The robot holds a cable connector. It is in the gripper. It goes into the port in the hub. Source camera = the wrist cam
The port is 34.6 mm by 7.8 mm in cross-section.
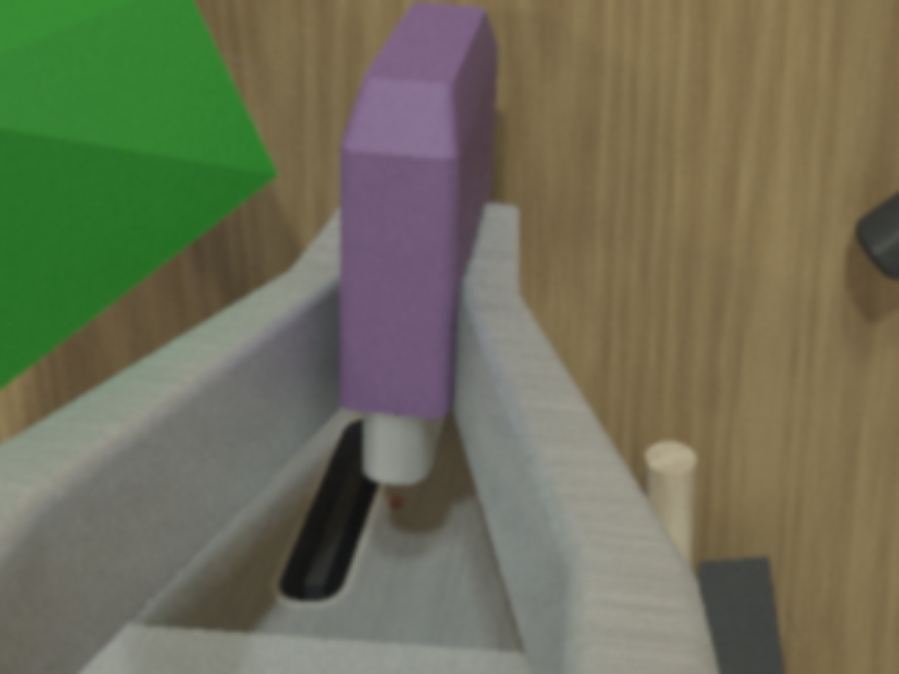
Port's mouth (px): [343, 500]
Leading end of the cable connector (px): [419, 392]
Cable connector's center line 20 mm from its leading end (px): [424, 245]
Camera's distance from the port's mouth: 16.3 cm
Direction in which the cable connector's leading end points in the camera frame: [-0.06, 0.94, 0.32]
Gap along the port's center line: 16.8 mm
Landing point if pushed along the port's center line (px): [424, 506]
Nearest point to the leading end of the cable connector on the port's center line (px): [336, 386]
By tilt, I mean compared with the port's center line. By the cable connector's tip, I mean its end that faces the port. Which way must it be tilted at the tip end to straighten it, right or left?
right
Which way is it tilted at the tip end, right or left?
left
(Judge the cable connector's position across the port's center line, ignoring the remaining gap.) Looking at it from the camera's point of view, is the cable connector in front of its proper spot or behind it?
front
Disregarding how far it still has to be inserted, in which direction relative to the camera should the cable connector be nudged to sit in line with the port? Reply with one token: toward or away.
away
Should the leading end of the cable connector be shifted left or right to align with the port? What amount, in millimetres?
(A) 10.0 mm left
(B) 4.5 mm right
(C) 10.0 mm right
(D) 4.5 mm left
A
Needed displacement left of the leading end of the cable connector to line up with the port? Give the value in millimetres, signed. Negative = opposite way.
+10.0
